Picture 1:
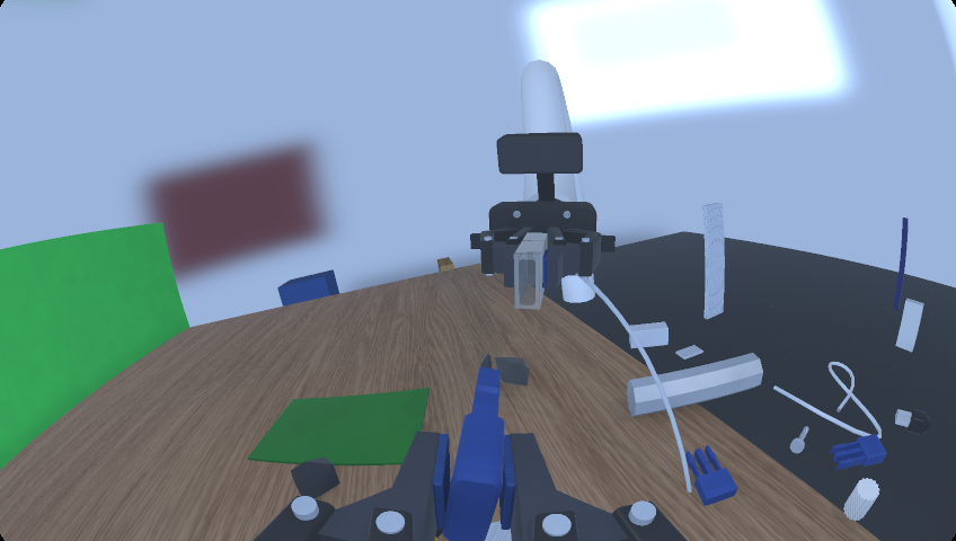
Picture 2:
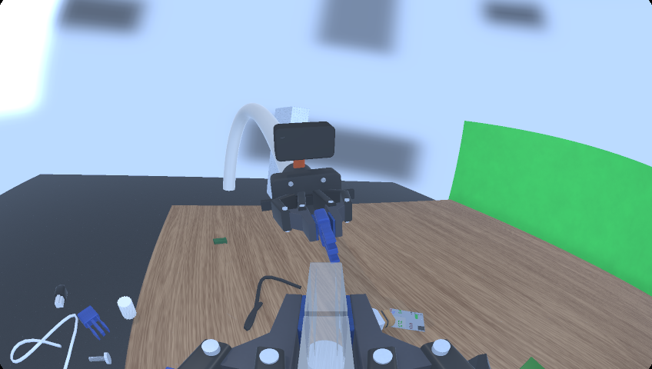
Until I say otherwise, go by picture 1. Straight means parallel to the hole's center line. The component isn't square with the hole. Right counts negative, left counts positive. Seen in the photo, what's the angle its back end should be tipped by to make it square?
8°
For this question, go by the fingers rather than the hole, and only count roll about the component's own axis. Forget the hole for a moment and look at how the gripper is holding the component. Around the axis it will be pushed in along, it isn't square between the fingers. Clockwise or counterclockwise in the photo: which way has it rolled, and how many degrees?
clockwise, 7 degrees
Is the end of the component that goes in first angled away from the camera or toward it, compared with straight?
away
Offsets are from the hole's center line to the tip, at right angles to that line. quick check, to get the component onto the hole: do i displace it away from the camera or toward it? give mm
toward the camera, 16 mm
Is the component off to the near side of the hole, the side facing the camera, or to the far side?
far
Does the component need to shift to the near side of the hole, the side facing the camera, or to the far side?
near
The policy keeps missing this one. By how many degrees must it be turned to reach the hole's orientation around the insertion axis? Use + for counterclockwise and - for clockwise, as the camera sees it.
10°
